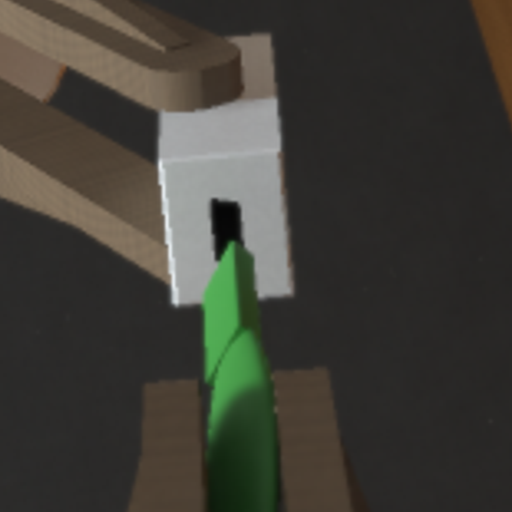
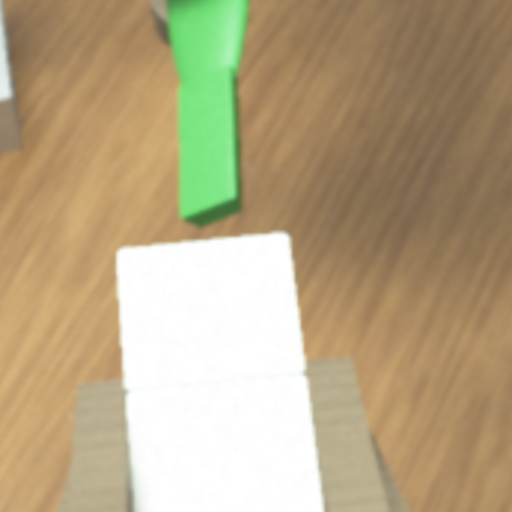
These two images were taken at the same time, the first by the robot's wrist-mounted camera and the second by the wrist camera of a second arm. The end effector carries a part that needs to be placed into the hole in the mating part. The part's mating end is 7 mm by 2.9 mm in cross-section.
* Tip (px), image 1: (229, 271)
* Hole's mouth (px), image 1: (227, 229)
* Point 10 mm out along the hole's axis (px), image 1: (228, 269)
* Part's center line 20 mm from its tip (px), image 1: (236, 372)
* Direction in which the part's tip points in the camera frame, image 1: [-0.05, -0.40, 0.91]
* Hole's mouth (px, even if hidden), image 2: (205, 274)
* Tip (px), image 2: (214, 214)
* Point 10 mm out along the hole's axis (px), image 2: (198, 194)
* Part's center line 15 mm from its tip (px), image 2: (211, 102)
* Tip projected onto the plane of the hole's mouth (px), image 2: (219, 273)
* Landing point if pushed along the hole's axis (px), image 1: (229, 242)
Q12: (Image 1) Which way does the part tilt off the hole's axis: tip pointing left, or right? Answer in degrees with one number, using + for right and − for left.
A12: -1
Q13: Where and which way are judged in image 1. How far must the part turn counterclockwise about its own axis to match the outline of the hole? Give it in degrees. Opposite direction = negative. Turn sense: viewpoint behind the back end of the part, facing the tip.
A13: 31
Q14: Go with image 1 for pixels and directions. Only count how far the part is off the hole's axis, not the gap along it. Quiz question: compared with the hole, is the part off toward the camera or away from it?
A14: Away from it
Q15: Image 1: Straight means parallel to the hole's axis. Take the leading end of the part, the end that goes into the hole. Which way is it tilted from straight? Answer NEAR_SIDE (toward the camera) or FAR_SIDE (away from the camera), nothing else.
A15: NEAR_SIDE
